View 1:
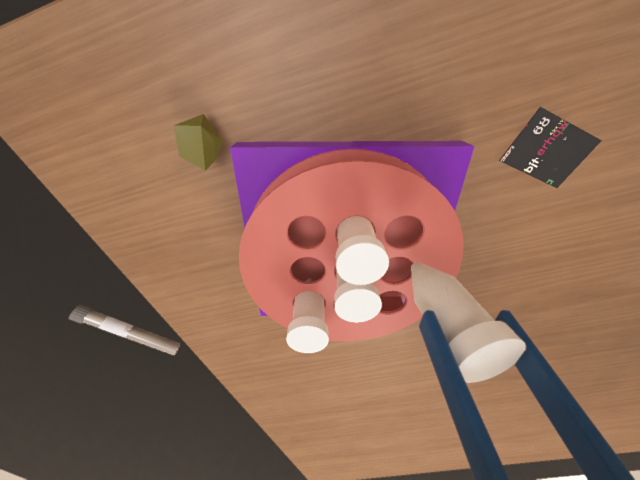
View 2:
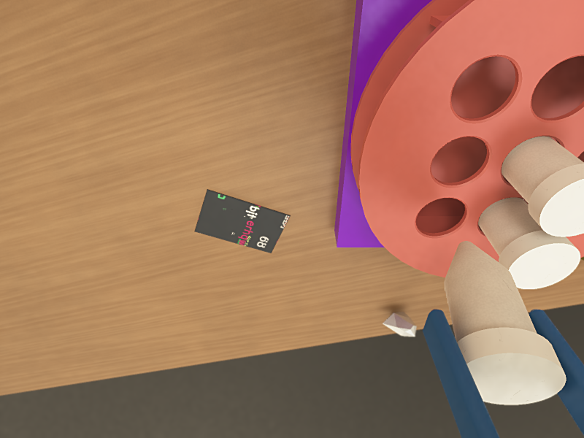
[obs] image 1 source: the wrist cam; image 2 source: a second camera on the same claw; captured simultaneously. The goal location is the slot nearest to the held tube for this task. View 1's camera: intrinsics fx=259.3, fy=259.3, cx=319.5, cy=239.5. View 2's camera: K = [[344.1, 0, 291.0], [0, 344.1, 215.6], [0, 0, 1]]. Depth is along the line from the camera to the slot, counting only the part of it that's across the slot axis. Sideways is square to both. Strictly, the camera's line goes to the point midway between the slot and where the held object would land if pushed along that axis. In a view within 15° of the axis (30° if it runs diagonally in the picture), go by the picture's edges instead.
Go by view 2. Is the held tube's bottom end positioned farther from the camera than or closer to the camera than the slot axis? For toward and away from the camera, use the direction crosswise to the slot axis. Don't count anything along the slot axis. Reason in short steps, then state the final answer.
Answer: View 2: tip at (465, 246), slot at (441, 218)
View 1: tip at (415, 266), slot at (404, 233)
Let g be the gap along the axis, d the offset away from view 2's camera, and s the offset to the right in view 2
s ≈ 3.4 mm
In view 2 it looks 15.5 mm out along the axis: 0.7 g + 0.71 d - 0.01 s = 15.5
In view 1 it looks 20.9 mm out along the axis: 0.58 g - 0.82 d + 0.04 s = 20.9
Solving: g = 27.9 mm, d = -5.6 mm
=> Closer
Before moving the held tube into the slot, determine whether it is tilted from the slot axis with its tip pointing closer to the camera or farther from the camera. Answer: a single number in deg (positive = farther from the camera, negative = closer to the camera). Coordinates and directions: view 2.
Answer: 7
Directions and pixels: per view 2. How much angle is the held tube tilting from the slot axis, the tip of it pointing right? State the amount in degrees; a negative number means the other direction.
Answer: 8
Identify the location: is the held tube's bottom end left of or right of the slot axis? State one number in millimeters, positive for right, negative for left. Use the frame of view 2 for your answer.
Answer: 3.4
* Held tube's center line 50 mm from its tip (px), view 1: (469, 335)
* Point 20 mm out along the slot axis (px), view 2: (455, 244)
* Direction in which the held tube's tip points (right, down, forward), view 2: [0.18, -0.60, 0.78]
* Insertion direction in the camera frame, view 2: [0.00, -0.62, 0.78]
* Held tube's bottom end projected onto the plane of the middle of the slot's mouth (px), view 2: (444, 208)
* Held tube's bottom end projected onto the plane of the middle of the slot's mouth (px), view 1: (403, 241)
